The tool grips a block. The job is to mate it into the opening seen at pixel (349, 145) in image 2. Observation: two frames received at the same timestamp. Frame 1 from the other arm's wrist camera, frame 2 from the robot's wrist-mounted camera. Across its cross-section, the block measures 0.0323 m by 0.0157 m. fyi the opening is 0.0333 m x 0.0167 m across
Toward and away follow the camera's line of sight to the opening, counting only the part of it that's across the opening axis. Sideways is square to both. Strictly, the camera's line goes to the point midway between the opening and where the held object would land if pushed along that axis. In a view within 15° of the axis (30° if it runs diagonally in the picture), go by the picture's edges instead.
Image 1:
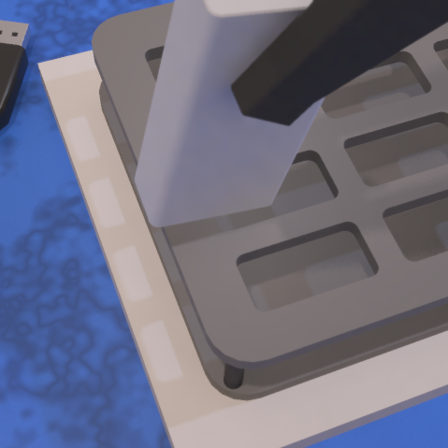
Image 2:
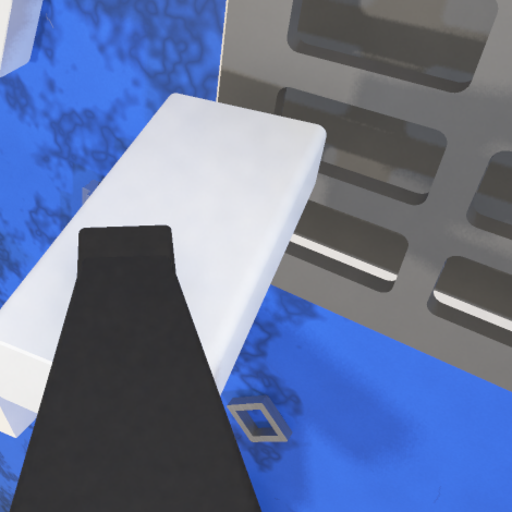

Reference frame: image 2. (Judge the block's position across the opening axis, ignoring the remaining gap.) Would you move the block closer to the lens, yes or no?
Yes
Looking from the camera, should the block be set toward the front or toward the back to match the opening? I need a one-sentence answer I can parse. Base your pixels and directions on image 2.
It should be set toward the front.
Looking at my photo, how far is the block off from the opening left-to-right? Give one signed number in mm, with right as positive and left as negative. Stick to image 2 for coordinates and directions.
-16.0 mm
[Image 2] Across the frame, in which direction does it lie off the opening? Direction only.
left
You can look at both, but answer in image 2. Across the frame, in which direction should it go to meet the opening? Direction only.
right
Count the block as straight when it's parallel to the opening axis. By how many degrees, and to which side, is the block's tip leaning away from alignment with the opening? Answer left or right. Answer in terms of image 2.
11 degrees, left
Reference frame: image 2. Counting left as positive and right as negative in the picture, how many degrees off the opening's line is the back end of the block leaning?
-11°
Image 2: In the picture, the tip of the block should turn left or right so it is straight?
right
